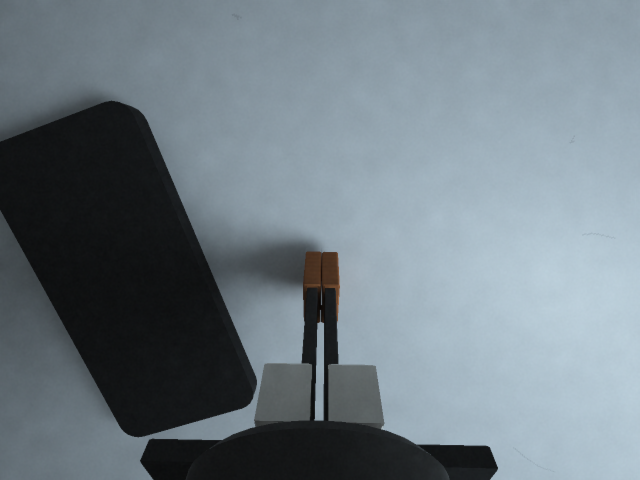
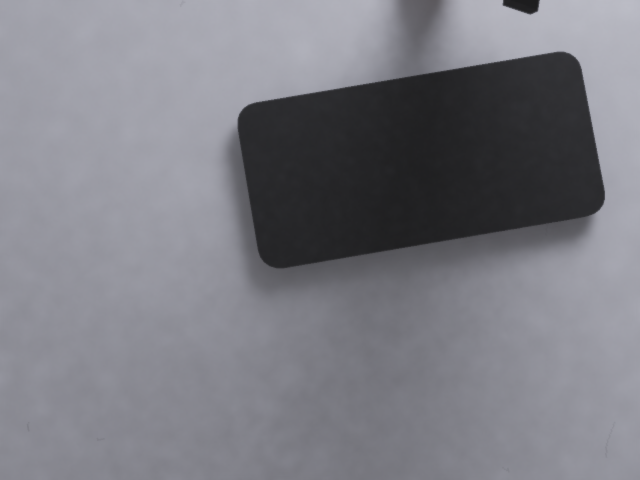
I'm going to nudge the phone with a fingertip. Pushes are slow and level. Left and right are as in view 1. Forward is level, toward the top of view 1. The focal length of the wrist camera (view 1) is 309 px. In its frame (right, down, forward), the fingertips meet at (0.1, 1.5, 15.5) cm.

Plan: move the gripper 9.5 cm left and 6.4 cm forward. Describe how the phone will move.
It slides, and turns counterclockwise by about 15° (seen from above).

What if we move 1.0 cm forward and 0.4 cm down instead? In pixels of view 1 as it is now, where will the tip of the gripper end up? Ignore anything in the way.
(321, 248)

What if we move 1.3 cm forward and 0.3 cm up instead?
(321, 245)

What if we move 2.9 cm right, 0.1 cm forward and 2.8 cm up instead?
(390, 289)

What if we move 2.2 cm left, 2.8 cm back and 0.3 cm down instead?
(280, 318)

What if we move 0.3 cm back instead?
(321, 275)
